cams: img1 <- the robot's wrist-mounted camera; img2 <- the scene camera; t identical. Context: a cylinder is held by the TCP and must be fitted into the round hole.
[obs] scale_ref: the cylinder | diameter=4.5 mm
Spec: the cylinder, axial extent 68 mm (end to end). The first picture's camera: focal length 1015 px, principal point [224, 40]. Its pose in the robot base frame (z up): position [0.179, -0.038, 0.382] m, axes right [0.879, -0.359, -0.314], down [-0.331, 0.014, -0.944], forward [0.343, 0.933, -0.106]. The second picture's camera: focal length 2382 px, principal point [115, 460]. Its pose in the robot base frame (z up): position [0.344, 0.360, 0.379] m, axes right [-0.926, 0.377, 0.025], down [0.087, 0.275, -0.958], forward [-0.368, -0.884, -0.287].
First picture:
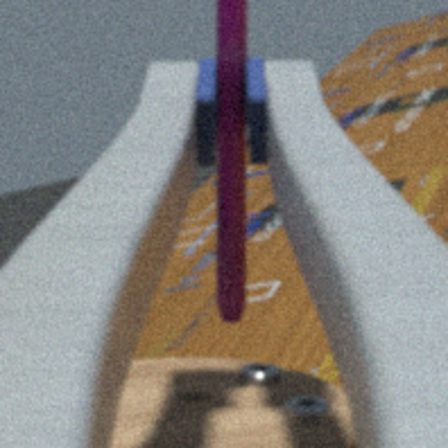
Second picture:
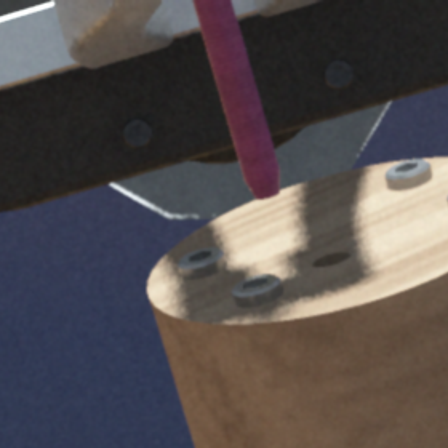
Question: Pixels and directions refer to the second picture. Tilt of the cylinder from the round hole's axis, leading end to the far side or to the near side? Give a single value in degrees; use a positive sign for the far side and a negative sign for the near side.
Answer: -7
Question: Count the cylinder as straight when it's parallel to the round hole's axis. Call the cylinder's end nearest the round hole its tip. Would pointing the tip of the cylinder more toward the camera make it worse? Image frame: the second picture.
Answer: Yes
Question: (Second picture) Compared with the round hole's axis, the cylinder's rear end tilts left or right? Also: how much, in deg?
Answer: Left, 1°
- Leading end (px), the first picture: [231, 319]
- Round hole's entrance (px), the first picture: [194, 395]
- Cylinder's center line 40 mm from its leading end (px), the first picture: [231, 50]
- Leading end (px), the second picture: [268, 196]
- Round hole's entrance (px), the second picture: [330, 257]
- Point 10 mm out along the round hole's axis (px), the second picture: [310, 183]
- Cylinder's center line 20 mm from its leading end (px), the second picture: [222, 37]
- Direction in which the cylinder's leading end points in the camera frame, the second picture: [0.29, 0.92, 0.28]
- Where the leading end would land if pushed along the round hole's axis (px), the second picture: [290, 274]
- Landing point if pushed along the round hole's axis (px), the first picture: [231, 391]
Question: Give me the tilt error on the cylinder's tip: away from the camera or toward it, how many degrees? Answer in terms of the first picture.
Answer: Away from the camera, 7°
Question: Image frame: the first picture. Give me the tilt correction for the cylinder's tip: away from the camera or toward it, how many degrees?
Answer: Toward the camera, 7°
